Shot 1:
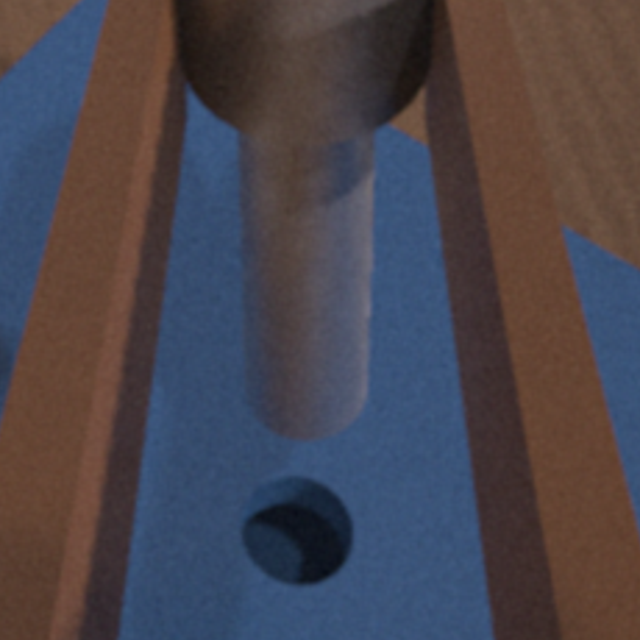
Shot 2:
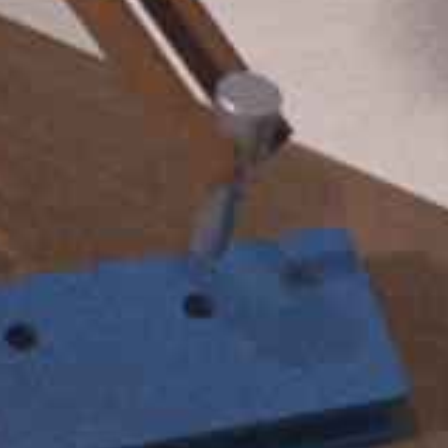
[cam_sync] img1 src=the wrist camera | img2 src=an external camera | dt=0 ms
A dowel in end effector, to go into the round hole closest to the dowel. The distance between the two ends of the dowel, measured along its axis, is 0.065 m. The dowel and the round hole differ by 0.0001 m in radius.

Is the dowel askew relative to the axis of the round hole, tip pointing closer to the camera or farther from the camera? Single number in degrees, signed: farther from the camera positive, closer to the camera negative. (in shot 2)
-4
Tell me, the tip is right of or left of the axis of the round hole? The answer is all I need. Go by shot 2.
right
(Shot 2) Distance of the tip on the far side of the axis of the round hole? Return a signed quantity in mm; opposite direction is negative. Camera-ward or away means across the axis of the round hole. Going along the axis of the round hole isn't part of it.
2.5
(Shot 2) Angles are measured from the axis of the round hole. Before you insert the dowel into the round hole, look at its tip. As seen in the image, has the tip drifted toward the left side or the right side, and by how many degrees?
The left side, 8 degrees
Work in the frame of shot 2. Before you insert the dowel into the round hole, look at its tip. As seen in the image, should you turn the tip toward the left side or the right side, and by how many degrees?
The right side, 8 degrees
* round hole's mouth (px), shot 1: (297,530)
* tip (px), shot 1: (306,386)
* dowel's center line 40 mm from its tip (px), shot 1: (306,80)
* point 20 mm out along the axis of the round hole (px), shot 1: (328,421)
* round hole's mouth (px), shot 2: (199,305)
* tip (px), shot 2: (209,248)
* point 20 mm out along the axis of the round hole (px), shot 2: (202,266)
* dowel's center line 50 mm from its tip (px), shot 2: (240,131)
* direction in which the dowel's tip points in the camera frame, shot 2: [-0.18, 0.61, 0.77]
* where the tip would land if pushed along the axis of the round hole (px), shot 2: (205,300)
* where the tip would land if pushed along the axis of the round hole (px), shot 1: (267,530)
